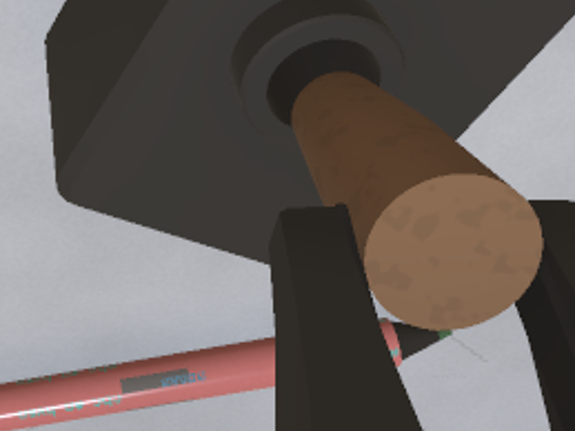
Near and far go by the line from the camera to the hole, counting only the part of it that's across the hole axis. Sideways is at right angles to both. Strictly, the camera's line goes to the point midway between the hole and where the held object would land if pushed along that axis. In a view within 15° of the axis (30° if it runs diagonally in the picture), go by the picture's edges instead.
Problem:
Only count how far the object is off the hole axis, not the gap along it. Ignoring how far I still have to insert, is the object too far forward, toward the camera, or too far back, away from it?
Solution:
It's too far back.
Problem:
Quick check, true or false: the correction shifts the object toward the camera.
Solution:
True
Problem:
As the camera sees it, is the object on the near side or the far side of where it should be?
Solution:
the far side
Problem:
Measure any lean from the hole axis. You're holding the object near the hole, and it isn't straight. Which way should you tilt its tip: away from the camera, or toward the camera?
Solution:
toward
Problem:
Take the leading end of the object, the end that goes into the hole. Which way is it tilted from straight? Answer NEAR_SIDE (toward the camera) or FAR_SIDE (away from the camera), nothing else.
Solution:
FAR_SIDE
